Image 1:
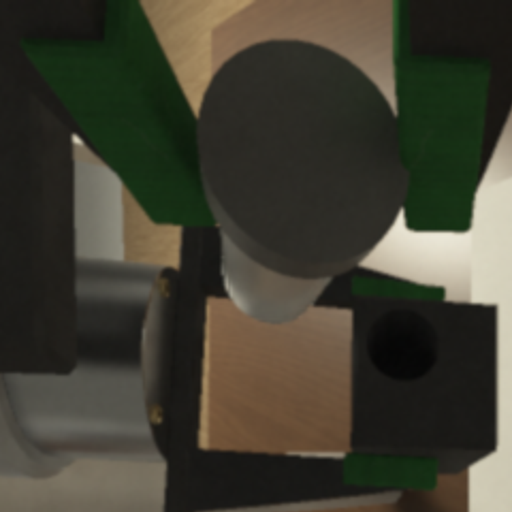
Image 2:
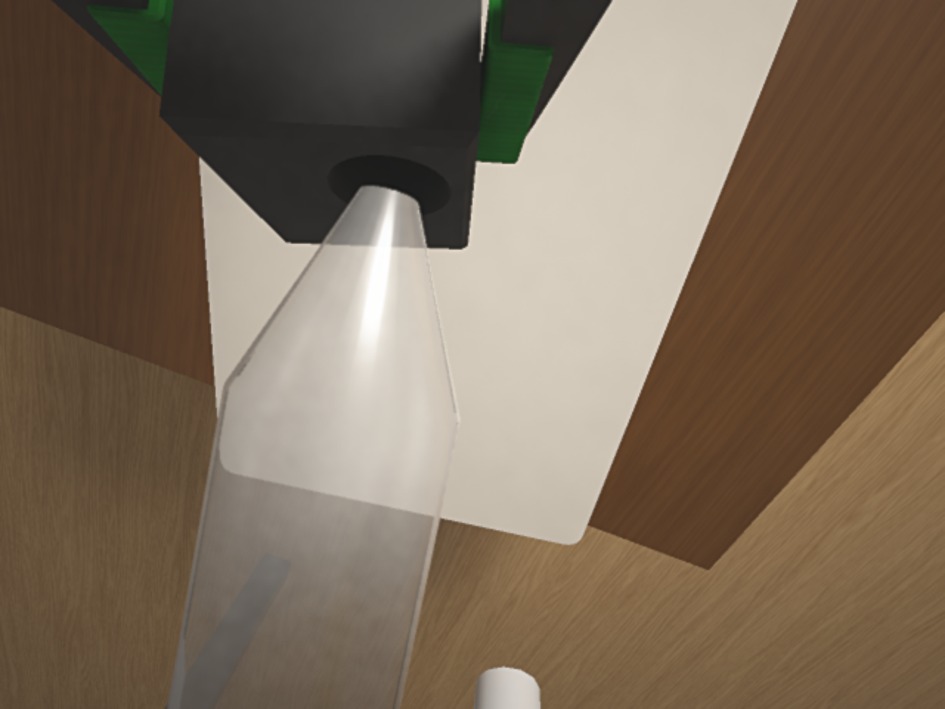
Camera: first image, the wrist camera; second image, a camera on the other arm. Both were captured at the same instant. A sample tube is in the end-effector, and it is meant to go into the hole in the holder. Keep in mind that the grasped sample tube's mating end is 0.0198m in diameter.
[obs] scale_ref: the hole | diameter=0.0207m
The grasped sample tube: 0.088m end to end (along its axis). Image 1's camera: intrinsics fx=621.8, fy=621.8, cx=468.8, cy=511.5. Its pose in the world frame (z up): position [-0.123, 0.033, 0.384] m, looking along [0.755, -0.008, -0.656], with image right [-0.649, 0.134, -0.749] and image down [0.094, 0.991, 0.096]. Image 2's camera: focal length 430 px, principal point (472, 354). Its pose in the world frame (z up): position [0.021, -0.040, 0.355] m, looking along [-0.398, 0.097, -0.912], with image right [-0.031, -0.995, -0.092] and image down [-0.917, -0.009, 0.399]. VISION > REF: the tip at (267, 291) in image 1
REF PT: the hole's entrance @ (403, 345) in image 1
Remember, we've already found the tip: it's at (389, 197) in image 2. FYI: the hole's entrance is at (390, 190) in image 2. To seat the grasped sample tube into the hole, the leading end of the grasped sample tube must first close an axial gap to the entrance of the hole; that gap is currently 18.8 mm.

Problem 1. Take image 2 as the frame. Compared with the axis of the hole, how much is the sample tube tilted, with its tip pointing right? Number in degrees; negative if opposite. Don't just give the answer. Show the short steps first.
Tip at (389, 197)
30 mm back along its center line: (325, 528)
If it were straight, that would be at (371, 563)
The difference has a component of 52.5 px left
At about 12.37 px/mm, that's 52.5 / 12.37 = 4.2 mm
Its rear end leans asin(4.2 / 30) = 8° that way, so its tip points right
=> 8
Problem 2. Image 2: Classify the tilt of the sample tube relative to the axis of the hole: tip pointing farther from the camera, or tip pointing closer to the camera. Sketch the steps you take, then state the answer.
If it were straight, the sample tube would be seen about 63° from end-on
It's seen about 76° from end-on
Its rear end leans 76 - 63 = 13° farther from the camera, so its tip points closer to the camera
=> Closer
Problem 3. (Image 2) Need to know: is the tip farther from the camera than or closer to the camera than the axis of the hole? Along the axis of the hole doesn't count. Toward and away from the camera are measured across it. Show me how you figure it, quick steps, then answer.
Image 2: tip at (389, 197), hole at (390, 190)
Image 1: tip at (267, 291), hole at (403, 345)
Let g be the gap along the axis, d the offset away from image 2's camera, and s the offset to the right in image 2
s ≈ -0.1 mm
In image 2 it looks 0.6 mm out along the axis: 0.89 g + 0.46 d = 0.6
In image 1 it looks -35.0 mm across the axis (right is positive): 1.0 d - 0.05 s = -35.0
Solving: g = 18.8 mm, d = -35.0 mm
=> Closer
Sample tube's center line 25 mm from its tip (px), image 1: (273, 270)
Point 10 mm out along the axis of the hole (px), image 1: (405, 334)
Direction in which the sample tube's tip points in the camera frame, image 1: [-0.36, -0.15, 0.92]
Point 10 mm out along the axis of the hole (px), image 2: (388, 246)
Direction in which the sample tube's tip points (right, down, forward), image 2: [0.20, -0.98, -0.06]
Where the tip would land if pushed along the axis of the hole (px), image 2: (398, 3)
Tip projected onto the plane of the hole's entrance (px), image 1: (277, 317)
